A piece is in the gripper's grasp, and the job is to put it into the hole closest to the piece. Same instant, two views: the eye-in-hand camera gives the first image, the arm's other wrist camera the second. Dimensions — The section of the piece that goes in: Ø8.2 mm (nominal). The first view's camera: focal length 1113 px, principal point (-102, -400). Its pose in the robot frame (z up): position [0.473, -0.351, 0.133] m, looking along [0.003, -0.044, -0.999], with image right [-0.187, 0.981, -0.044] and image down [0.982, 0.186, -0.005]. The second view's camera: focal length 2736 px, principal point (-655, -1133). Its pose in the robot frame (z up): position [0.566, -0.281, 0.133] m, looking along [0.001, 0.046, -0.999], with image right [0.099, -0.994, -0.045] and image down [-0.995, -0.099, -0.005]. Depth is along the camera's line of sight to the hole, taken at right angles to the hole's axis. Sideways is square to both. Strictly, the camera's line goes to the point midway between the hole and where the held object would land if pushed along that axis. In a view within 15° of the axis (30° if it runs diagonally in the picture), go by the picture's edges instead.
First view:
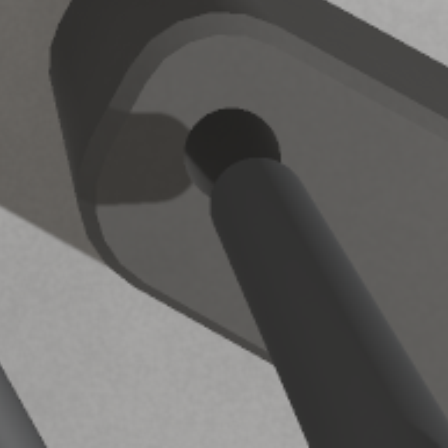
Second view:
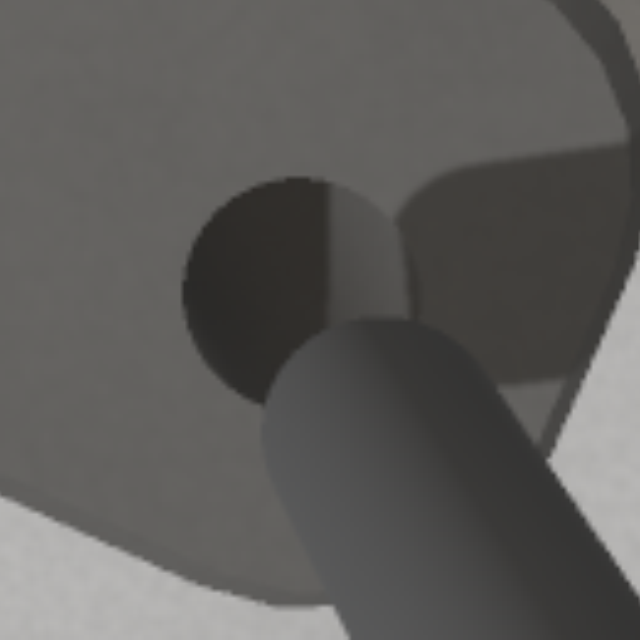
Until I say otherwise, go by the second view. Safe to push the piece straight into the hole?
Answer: Yes. It's lined up and straight, so guide it straight in.
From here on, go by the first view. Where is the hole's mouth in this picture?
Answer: (232, 155)
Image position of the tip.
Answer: (255, 199)
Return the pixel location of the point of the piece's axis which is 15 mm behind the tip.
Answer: (314, 313)
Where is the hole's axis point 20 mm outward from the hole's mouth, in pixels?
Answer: (302, 290)
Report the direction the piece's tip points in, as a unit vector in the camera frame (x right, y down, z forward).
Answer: [0.04, 0.01, 1.00]
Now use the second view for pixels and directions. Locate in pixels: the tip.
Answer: (374, 420)
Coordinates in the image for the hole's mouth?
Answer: (301, 295)
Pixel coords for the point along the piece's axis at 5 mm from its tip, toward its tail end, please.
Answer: (425, 507)
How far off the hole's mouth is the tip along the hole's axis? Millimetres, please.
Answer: 7.9 mm
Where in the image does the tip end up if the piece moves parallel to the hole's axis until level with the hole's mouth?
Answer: (303, 300)
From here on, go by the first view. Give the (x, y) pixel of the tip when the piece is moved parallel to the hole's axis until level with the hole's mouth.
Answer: (231, 153)
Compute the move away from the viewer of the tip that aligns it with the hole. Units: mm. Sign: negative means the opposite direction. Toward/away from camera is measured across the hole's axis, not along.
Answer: +0.2
